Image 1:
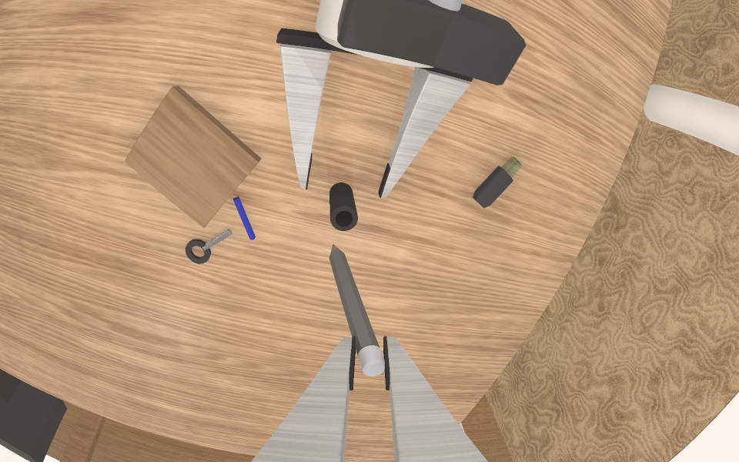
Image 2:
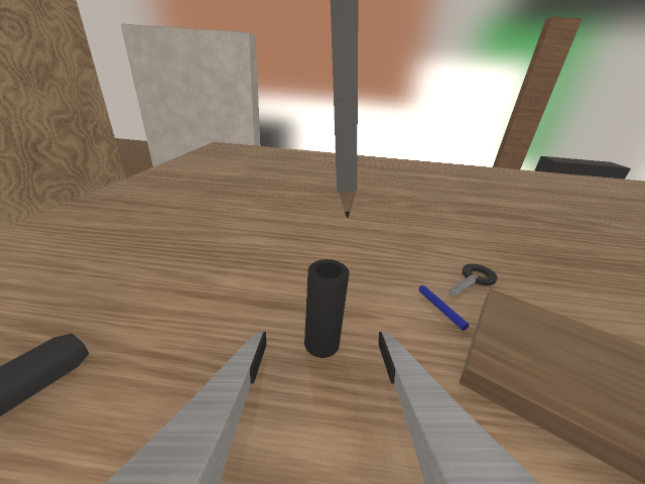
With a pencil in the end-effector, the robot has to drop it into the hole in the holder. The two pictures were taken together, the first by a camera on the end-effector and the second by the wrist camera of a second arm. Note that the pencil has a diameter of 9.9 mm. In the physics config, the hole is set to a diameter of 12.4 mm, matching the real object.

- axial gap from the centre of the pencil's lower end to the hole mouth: 23.9 mm
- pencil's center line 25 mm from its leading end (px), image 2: [346, 162]
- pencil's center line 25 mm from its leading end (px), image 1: [339, 265]
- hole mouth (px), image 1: [344, 218]
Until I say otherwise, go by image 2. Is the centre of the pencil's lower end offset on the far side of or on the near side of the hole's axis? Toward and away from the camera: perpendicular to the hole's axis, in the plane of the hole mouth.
far side
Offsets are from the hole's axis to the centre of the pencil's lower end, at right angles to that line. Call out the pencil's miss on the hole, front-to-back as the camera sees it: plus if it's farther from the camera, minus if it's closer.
+9.2 mm
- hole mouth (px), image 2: [328, 270]
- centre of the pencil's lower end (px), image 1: [333, 245]
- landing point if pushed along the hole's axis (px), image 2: [342, 261]
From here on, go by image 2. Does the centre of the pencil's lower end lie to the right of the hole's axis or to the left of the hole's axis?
right
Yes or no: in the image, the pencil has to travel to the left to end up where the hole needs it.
Yes
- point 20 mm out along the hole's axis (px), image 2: [332, 232]
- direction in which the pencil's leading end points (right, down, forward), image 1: [-0.24, -0.44, 0.86]
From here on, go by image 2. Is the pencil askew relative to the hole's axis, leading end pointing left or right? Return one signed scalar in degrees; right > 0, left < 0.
7
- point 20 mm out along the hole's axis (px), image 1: [345, 232]
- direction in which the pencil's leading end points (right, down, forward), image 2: [0.06, 0.85, 0.52]
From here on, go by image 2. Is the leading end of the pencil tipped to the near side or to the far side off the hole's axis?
far side
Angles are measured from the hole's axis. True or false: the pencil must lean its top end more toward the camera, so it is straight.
False
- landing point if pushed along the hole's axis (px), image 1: [332, 228]
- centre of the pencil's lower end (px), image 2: [347, 217]
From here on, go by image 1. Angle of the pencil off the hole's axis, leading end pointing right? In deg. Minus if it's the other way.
-7
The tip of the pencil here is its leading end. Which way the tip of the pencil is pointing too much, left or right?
It points too much to the left.
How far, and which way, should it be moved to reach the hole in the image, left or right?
8.7 mm right
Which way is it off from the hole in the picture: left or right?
Left
